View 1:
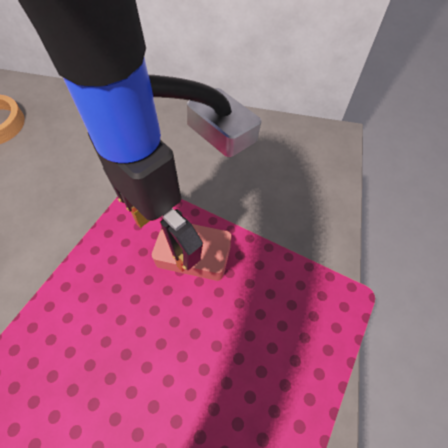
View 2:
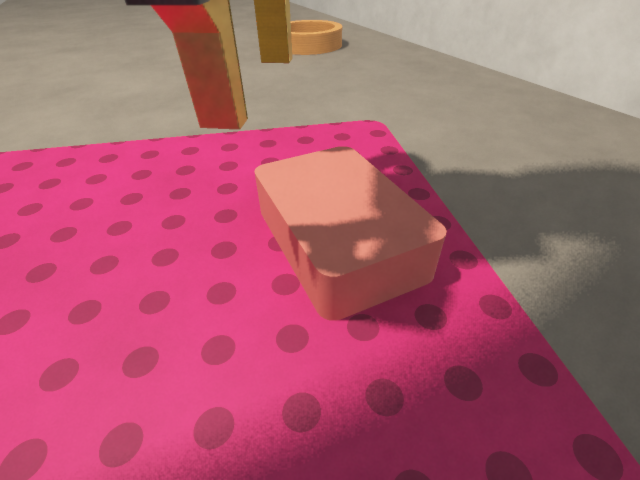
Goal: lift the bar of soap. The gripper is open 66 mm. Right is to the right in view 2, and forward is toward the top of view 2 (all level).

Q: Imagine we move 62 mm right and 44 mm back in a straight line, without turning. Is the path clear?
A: Yes.
